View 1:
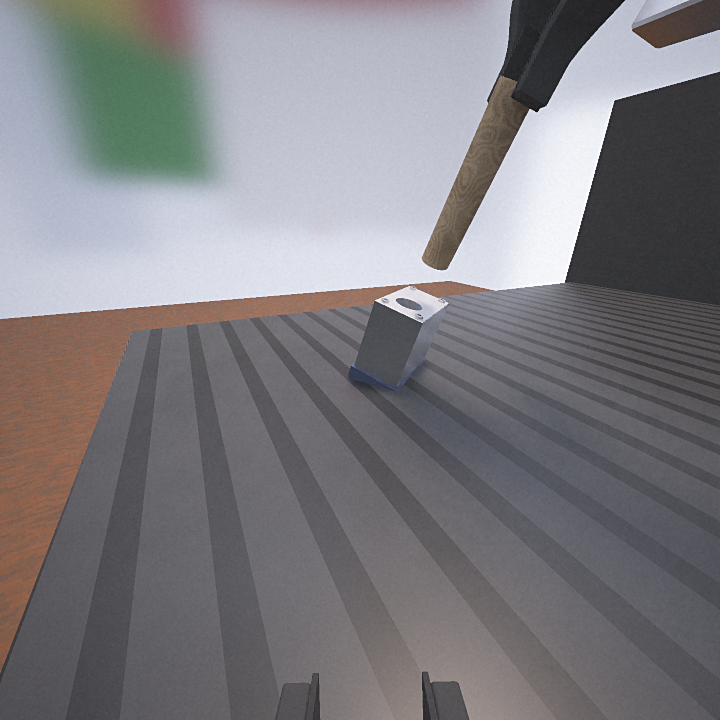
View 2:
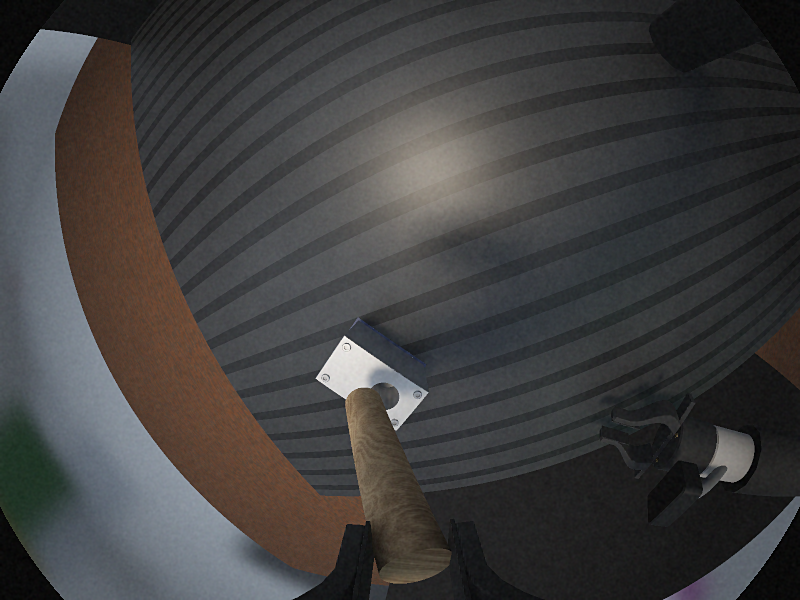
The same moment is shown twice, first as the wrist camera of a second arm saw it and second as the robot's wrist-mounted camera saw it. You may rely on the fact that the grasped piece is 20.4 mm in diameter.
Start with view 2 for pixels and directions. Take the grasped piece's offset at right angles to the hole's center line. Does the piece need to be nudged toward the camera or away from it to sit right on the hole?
Away from it
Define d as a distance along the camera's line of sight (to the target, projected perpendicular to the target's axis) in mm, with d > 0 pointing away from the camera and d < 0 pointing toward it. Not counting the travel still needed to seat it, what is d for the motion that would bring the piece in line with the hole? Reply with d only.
8
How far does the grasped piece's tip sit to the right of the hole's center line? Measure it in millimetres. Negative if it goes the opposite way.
-11
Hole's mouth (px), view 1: (409, 303)
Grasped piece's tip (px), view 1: (434, 262)
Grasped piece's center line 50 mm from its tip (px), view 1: (469, 189)
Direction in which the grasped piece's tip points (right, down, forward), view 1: [-0.24, 0.66, 0.71]
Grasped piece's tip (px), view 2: (363, 403)
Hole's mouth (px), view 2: (383, 396)
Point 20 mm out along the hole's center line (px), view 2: (381, 410)
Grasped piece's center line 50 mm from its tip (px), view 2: (380, 460)
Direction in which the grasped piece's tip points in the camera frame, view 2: [-0.24, -0.13, 0.96]
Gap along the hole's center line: 32 mm
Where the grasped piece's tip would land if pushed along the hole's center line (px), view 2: (370, 382)
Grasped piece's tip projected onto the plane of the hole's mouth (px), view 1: (419, 302)
